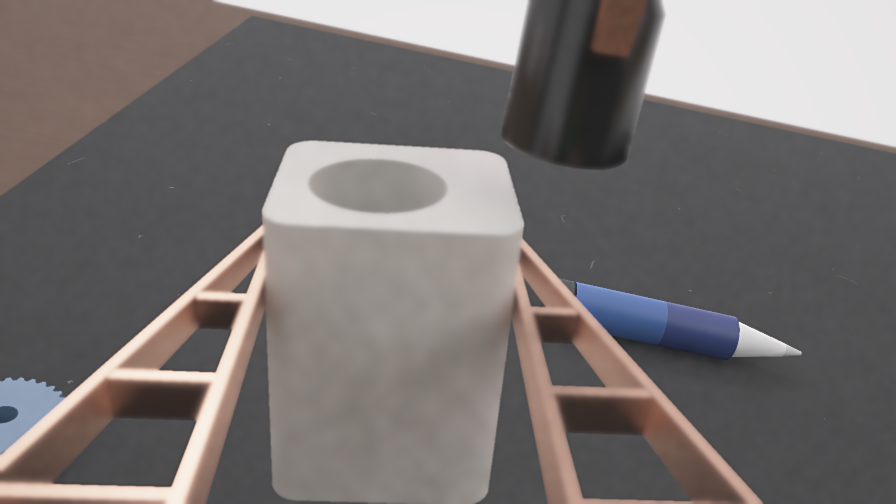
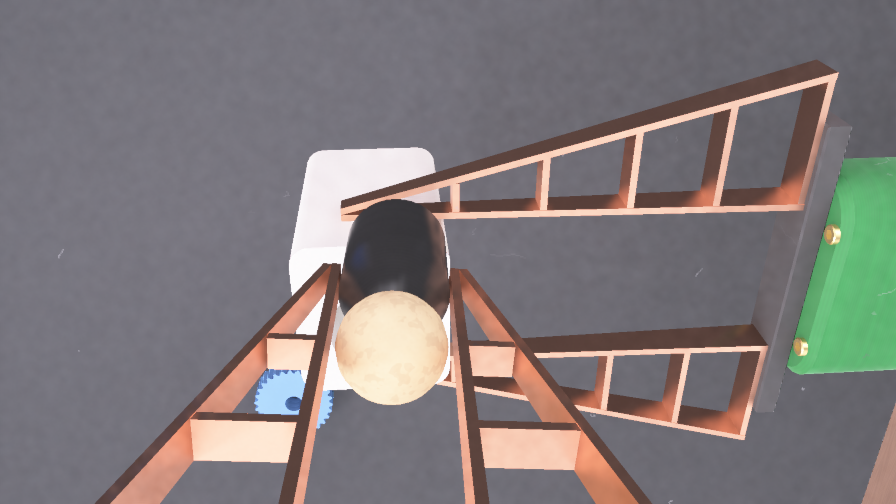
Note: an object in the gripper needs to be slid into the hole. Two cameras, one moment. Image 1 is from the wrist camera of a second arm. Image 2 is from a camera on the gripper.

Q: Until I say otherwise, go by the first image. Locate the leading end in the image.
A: (563, 147)

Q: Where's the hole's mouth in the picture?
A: (378, 184)

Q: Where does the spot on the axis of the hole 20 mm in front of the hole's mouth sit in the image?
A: (382, 69)

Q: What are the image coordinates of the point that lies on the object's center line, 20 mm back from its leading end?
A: (592, 23)

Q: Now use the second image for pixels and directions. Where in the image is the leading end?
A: (396, 243)

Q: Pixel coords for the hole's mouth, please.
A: (378, 330)

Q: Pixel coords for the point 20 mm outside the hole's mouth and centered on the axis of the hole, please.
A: (379, 384)

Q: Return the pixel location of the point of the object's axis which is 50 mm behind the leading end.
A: (390, 377)

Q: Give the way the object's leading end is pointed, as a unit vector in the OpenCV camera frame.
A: [-0.04, -0.42, 0.91]

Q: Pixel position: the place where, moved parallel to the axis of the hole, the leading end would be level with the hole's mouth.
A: (395, 220)

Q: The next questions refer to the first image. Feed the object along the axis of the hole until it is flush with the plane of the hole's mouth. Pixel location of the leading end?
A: (554, 205)

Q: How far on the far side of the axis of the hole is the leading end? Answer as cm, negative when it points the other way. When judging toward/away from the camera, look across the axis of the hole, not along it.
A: -0.21

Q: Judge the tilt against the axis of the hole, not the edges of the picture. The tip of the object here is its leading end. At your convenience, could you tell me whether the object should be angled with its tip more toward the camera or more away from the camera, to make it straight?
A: Away

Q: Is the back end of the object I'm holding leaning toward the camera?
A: No.
